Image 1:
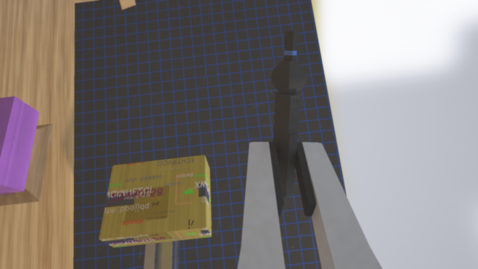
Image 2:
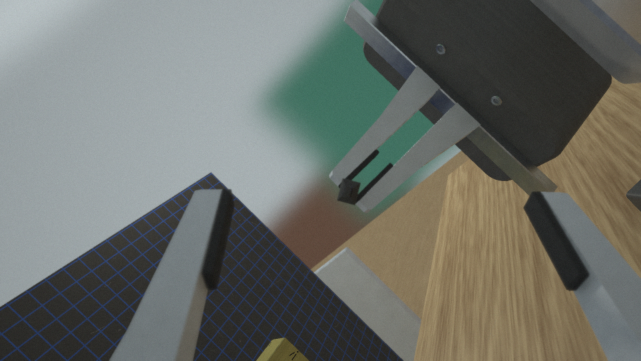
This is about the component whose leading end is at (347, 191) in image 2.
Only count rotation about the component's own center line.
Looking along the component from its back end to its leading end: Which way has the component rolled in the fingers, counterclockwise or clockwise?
clockwise
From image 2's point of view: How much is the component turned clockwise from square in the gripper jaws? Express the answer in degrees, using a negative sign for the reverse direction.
-31
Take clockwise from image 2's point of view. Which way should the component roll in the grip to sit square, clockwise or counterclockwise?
clockwise
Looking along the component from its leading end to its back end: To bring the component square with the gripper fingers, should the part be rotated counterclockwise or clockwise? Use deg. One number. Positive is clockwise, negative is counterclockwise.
31
